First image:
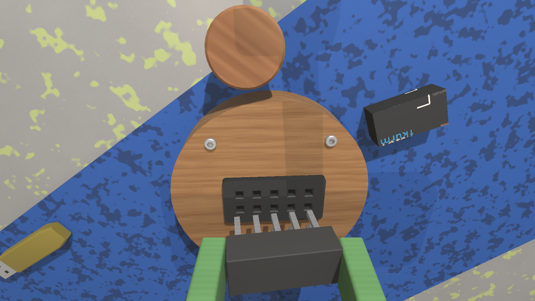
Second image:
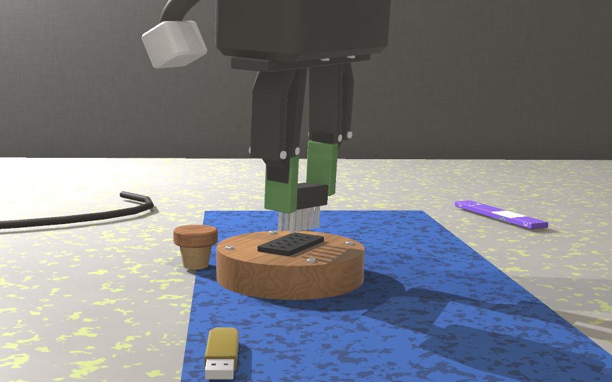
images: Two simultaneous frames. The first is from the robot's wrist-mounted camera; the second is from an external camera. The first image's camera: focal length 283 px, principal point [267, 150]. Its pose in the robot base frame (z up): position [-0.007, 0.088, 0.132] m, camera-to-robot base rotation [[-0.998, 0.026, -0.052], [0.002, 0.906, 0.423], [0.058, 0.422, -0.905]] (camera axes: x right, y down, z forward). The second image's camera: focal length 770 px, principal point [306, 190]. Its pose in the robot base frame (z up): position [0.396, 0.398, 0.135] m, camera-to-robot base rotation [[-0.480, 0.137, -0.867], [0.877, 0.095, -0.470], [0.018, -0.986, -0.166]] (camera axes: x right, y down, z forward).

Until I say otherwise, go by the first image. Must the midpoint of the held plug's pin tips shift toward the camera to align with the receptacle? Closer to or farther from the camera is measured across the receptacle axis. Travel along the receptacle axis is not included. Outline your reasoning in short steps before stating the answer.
The first image: leading end at [273, 222], receptacle at [274, 201]
The second image: leading end at [298, 229], receptacle at [291, 241]
Let g be the gap along the axis, d the offset away from the first image's camera, and s the offset to the right in the first image
s ≈ -1.6 mm
In the first image it looks 9.4 mm out along the axis: 0.58 g + 0.81 d + 0.01 s = 9.4
In the second image it looks 7.5 mm out along the axis: 0.97 g - 0.09 d + 0.21 s = 7.5
Solving: g = 8.6 mm, d = 5.5 mm
Answer: Yes
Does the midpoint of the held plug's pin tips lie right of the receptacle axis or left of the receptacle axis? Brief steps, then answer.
Leading end at [273, 222], receptacle at [274, 201]
Gap along the axis ≈ 8.6 mm
Pushed straight in, it lands at [272, 211]
Its miss has a component of 3.3 px left
Scale that way ≈ 2.14 px/mm
Offset = 3.3 / 2.14 = 1.5 mm
Answer: Left
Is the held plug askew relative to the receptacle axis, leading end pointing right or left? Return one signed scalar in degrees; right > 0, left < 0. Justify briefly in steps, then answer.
Leading end at [273, 222]
20 mm back along its center line: [281, 257]
If it were straight, that would be at [277, 257]
The difference has a component of 4.1 px right
At about 2.63 px/mm, that's 4.1 / 2.63 = 1.6 mm
Its rear end leans asin(1.6 / 20) = 5° that way, so its leading end points left
Answer: -5
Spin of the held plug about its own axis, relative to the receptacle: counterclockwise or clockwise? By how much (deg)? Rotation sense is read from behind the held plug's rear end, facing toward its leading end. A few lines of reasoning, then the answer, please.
Across its leading end, its midline runs from [234, 226] to [311, 219]
Matched to the receptacle, that would run from [234, 226] to [311, 219]
So it's rolled about 0°
Answer: 0°
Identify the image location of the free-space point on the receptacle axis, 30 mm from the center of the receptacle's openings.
[280, 248]
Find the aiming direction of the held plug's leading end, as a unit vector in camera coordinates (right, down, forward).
[-0.14, -0.42, 0.90]
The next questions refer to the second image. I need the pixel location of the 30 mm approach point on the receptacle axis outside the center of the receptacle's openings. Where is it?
[292, 194]
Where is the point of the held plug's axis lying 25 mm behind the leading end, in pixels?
[301, 189]
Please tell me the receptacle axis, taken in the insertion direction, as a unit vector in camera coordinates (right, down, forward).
[-0.02, 0.99, 0.17]
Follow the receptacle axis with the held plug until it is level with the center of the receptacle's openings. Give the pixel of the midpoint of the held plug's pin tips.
[298, 242]
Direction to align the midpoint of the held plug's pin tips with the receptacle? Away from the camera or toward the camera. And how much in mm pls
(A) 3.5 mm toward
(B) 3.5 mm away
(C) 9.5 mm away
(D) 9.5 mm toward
B
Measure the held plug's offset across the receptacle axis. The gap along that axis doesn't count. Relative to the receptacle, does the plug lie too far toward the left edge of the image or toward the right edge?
It lies too far toward the right edge.
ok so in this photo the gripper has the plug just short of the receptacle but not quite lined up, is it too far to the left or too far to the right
too far to the right
